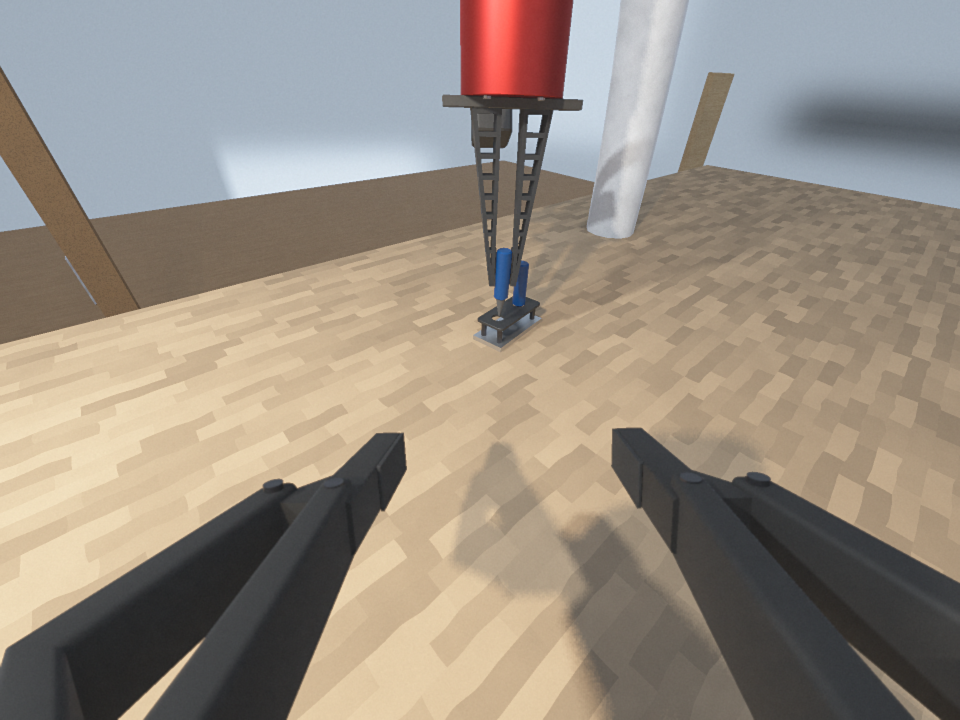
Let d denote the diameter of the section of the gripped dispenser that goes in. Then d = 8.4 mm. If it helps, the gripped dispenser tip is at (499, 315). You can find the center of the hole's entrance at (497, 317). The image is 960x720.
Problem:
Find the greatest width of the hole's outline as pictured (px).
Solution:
12 px

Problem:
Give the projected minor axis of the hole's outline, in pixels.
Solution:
6 px

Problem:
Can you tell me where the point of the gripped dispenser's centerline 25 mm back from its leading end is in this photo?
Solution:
(501, 289)

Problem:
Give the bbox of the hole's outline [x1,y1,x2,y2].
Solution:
[491, 314, 504, 320]

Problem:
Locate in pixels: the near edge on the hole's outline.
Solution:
(497, 320)

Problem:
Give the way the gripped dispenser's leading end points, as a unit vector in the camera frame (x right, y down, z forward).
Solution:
[-0.05, 0.79, 0.61]

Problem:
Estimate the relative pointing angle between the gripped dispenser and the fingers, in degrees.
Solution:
6°

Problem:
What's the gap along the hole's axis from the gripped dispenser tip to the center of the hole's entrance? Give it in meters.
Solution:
0.0065 m

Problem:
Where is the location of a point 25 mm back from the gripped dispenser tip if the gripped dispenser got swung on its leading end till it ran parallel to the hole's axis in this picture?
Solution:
(500, 289)

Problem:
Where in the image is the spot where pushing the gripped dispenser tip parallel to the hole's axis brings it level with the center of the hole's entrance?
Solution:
(498, 321)

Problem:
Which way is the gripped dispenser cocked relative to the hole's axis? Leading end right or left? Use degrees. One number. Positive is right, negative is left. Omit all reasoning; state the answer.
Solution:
-1

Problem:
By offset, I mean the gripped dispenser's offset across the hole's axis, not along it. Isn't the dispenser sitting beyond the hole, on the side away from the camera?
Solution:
No

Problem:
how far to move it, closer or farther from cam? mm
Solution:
farther, 7.5 mm
